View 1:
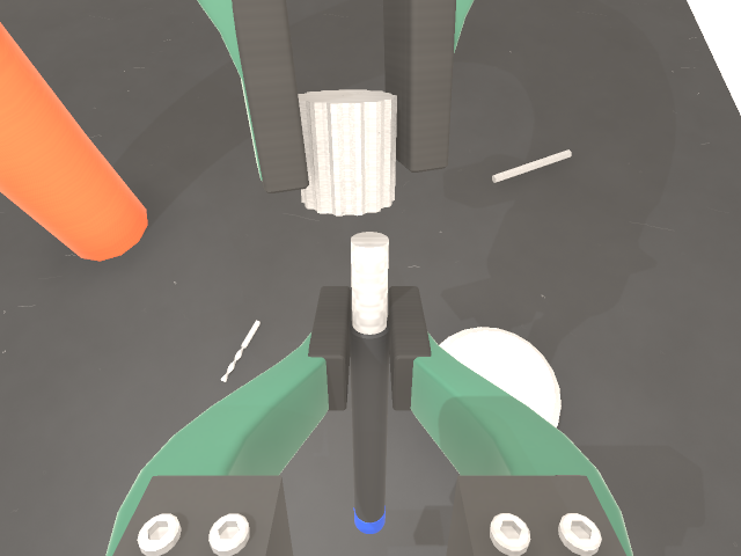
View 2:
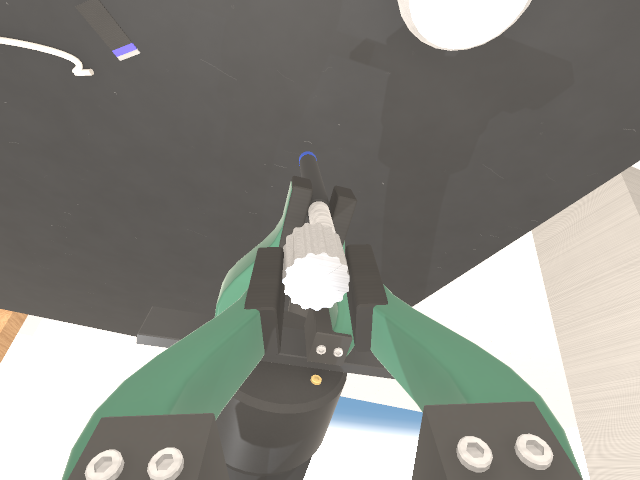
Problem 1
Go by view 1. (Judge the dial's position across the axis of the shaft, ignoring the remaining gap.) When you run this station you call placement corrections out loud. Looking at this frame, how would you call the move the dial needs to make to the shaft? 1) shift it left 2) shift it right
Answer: 2
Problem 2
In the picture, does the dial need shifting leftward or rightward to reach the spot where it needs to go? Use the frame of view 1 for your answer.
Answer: It needs shifting rightward.
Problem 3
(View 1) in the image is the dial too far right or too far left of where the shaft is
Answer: too far left
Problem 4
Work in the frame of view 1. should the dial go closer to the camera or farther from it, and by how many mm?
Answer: farther from the camera, 1 mm
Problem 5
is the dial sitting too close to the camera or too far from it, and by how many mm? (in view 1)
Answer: too close to the camera, 1 mm
